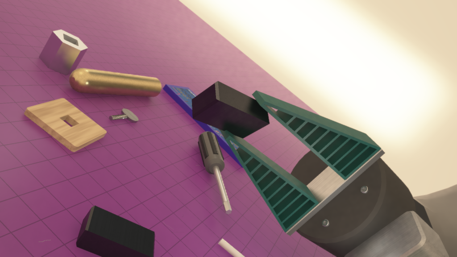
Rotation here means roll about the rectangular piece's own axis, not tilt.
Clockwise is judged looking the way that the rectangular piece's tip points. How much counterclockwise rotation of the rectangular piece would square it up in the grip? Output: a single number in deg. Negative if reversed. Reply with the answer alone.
-26
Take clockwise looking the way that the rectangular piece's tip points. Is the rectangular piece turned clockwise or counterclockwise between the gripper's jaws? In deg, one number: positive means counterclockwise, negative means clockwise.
26
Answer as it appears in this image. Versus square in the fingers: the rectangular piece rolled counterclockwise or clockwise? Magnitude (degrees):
Clockwise, 26°
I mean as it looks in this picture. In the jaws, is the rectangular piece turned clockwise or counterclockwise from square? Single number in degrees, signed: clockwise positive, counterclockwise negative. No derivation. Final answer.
26
